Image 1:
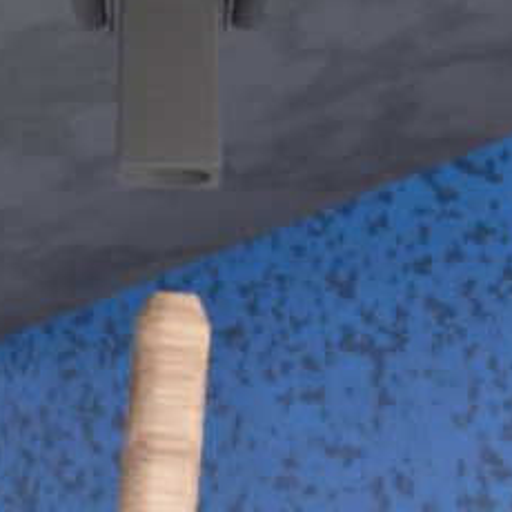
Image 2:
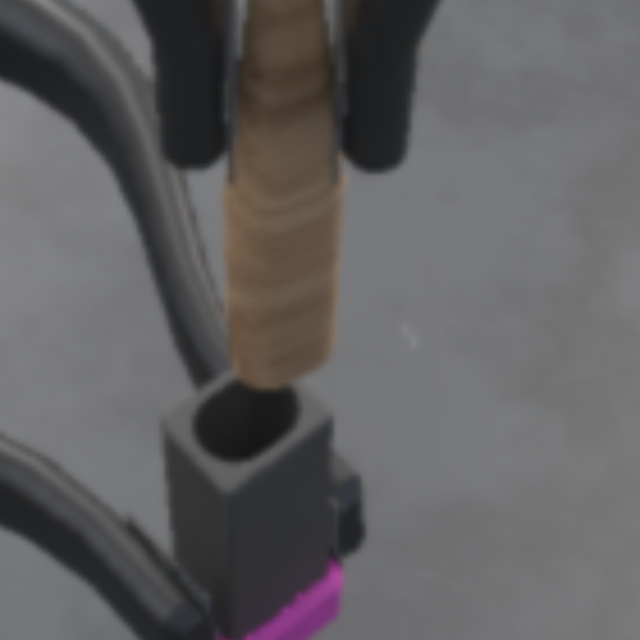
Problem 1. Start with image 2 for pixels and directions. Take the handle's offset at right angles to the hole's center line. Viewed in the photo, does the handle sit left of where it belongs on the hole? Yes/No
No

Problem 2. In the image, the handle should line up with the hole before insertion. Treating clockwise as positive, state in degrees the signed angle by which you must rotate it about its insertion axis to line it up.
-14°

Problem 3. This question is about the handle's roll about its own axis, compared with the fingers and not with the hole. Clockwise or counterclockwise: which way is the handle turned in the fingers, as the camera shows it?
counterclockwise

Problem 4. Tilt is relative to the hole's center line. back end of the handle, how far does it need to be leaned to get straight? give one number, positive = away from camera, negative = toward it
+9°

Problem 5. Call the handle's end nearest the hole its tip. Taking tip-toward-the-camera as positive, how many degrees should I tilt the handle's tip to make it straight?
9 degrees

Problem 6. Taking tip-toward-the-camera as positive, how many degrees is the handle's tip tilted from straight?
-9 degrees

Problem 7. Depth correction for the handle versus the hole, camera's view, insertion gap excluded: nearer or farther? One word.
farther
